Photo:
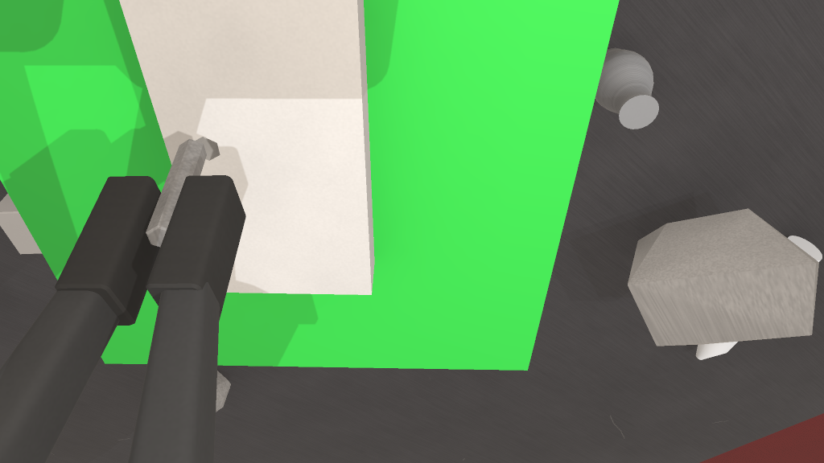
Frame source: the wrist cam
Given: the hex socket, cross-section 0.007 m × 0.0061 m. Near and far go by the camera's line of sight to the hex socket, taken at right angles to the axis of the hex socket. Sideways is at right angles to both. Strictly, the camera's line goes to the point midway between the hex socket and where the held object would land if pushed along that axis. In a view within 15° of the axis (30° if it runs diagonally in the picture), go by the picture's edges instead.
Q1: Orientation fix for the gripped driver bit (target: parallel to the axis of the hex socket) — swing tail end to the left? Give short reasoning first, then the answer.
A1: Tip at (193, 149)
30 mm back along its center line: (162, 237)
If it were straight, that would be at (146, 236)
The difference has a component of 14.5 px to the right
At about 5.67 px/mm, that's 14.5 / 5.67 = 2.6 mm
Its tail end leans asin(2.6 / 30) = 5° that way, so its tip points to the left
Answer: Yes

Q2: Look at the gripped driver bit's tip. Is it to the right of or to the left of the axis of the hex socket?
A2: Left

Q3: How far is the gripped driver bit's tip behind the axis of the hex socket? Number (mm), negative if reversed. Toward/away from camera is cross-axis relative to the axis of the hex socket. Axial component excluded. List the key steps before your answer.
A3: Tip at (193, 149), hex socket at (206, 148)
Gap along the axis ≈ 7.0 mm
Pushed straight in, it lands at (202, 132)
Its miss has a component of 12.5 px toward the viewer
Scale that way ≈ 3.28 px/mm
Offset = 12.5 / 3.28 = 3.8 mm
Answer: -3.8
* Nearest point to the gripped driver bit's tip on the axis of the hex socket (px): (197, 165)
